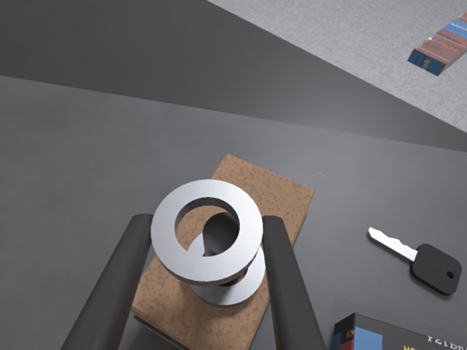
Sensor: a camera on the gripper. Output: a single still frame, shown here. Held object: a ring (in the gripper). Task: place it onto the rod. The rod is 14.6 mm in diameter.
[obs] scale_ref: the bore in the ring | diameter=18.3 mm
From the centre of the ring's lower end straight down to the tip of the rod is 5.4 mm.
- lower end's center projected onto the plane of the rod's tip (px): (208, 240)
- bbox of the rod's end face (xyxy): [202, 212, 249, 255]
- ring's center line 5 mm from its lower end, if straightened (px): (207, 225)
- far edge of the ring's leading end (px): (207, 188)
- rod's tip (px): (225, 232)
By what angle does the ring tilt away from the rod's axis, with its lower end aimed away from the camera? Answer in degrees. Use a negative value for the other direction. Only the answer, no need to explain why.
0
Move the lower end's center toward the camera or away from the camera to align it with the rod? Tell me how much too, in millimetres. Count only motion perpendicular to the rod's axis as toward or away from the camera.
2 mm away
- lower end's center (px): (207, 232)
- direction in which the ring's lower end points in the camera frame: [-0.04, 0.58, 0.81]
